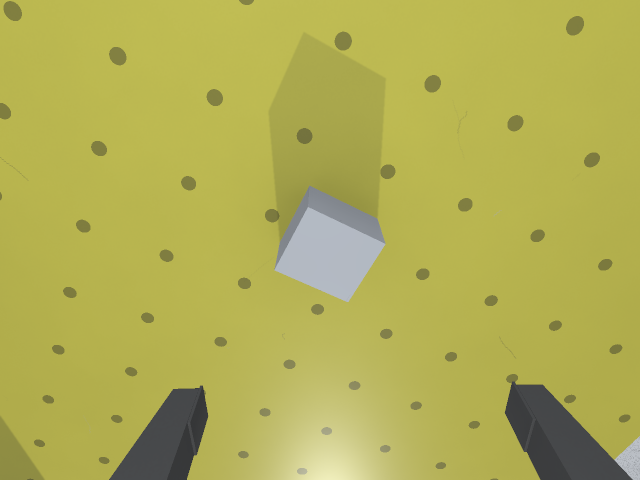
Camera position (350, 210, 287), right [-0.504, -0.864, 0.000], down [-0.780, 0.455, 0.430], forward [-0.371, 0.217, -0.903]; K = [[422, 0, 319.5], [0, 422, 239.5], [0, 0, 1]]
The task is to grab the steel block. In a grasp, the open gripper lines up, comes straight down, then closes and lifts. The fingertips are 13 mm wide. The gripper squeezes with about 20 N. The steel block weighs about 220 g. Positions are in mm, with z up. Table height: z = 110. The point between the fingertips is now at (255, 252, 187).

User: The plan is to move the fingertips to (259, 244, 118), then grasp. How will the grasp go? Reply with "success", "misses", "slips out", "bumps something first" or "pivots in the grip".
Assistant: slips out

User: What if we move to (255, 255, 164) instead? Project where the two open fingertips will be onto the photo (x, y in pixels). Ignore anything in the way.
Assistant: (214, 355) and (473, 352)

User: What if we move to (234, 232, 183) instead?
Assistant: (294, 408) and (582, 405)

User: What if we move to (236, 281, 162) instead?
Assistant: (191, 408) and (429, 405)
